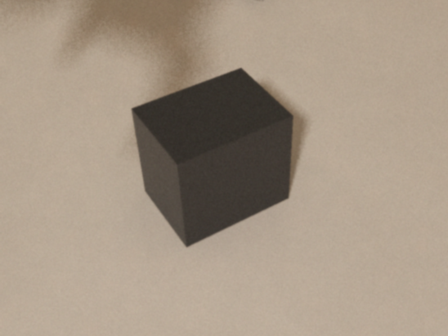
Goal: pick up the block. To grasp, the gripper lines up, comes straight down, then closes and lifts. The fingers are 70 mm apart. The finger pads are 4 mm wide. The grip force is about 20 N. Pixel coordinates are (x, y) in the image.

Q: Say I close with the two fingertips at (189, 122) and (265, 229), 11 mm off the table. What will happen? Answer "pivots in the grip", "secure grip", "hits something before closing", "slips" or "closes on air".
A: secure grip
